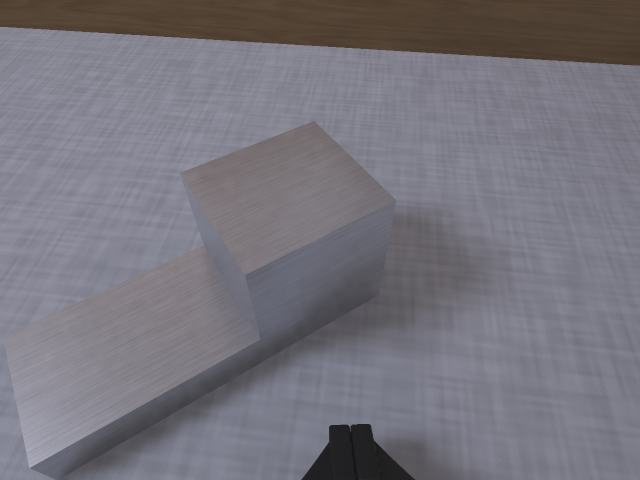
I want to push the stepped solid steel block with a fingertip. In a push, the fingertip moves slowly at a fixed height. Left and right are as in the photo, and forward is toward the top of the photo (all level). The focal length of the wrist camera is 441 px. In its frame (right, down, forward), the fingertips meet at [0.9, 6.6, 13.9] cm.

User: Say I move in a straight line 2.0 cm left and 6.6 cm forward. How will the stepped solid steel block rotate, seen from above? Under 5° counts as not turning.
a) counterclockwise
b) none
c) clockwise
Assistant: a

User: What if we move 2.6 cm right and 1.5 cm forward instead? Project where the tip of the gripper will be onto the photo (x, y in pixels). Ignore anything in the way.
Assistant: [425, 402]
